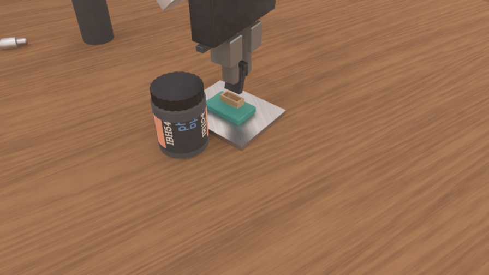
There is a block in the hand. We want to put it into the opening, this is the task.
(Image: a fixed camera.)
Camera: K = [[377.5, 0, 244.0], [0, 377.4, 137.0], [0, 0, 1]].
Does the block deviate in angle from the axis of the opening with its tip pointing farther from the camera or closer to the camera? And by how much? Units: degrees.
Closer, 10 deg
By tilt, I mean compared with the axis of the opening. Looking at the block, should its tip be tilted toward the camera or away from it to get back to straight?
away
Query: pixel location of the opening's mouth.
(232,96)
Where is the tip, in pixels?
(233,90)
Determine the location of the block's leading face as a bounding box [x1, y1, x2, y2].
[224, 86, 242, 94]
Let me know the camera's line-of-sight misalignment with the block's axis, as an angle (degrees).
67 deg
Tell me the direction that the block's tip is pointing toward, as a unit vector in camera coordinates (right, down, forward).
[-0.17, 0.85, 0.50]
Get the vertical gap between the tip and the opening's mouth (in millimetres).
8.5 mm
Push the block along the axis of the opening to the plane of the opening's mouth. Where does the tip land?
(233,96)
